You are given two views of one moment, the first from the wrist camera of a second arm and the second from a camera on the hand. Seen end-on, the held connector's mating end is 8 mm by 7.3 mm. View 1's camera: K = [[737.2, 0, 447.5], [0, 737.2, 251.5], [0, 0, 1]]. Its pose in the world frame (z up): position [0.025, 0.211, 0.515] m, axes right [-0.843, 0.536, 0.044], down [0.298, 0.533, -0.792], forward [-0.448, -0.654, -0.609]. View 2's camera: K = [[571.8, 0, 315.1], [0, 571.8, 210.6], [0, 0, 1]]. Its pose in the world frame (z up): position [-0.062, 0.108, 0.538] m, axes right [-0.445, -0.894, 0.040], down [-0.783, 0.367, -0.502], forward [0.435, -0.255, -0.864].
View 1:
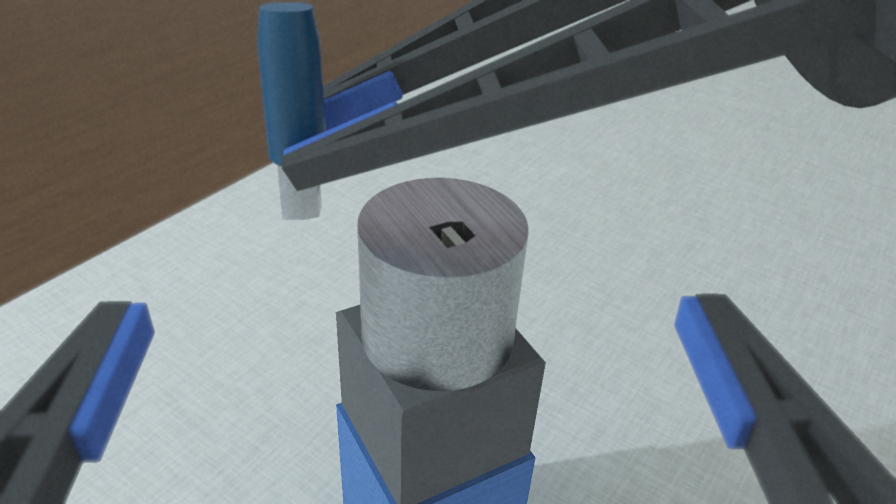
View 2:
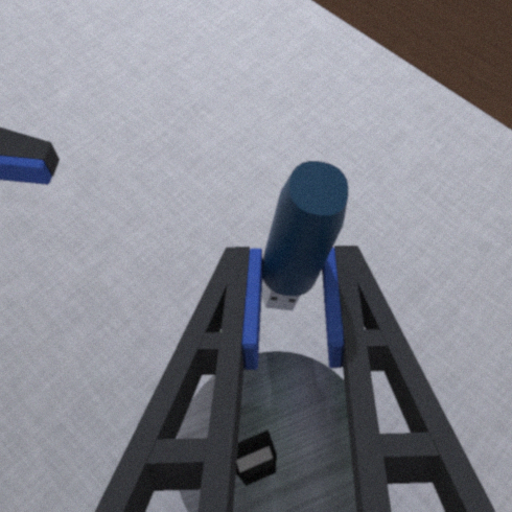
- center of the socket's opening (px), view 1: (453,232)
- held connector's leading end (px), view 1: (302,211)
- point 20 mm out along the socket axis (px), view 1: (458,149)
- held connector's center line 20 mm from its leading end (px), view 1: (295,119)
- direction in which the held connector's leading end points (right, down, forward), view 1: [-0.02, 0.87, 0.48]
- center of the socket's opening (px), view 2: (254,458)
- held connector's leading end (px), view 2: (280,293)
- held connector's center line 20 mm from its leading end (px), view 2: (296,250)
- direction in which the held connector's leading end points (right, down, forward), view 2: [-0.19, 0.50, 0.85]
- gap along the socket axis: 3.5 mm
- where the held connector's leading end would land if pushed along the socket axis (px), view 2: (280,299)
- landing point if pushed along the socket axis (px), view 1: (304,225)
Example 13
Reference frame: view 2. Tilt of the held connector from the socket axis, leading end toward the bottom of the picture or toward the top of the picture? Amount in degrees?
0.3° down
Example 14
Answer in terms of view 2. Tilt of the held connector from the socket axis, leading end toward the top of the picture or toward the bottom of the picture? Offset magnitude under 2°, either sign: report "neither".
neither
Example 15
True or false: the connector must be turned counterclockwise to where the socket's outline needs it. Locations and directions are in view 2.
True
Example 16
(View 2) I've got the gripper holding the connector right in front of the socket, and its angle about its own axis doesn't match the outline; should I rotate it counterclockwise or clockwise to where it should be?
Rotate it 25.5° counterclockwise.
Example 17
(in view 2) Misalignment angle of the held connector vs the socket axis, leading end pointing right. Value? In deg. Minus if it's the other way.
-8.7
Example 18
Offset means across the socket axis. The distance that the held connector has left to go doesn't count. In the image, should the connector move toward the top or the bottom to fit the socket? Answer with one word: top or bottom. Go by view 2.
bottom
